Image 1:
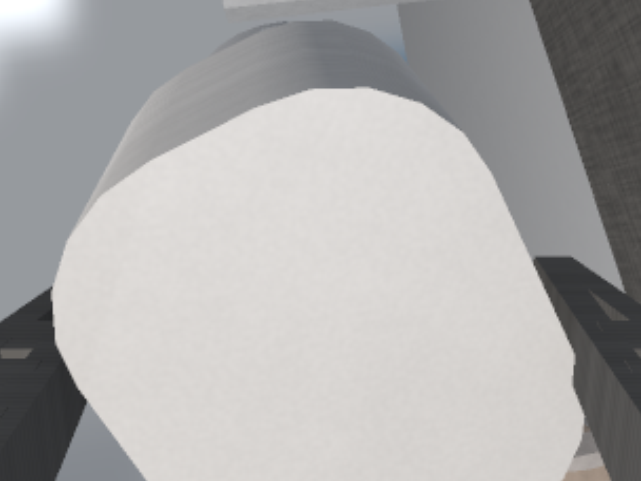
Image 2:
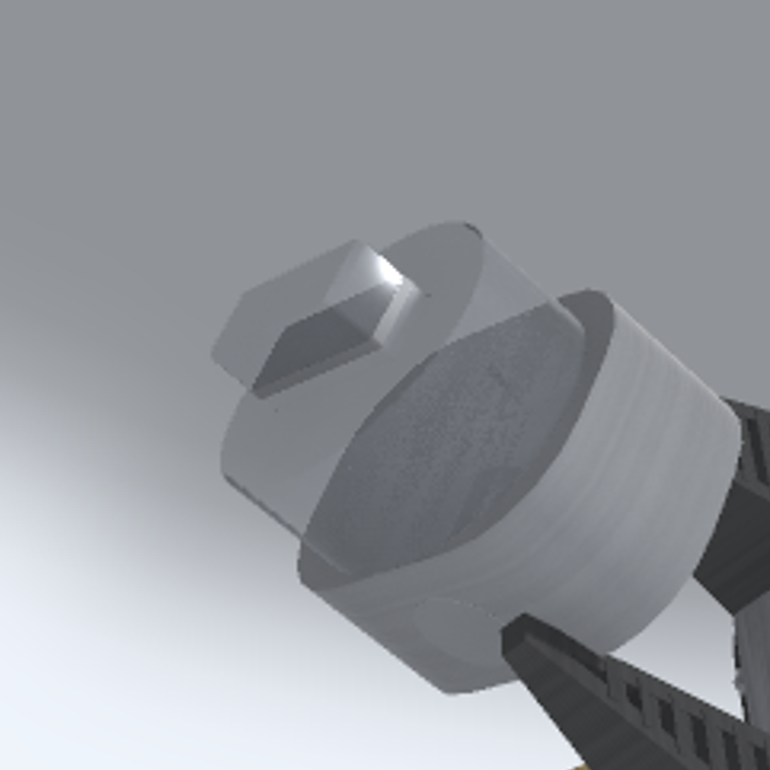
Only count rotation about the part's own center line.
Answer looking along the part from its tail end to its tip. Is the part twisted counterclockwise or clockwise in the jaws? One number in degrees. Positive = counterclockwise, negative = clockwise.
26

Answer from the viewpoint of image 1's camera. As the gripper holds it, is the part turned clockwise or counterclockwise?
Counterclockwise

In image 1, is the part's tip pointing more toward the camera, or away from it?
Away
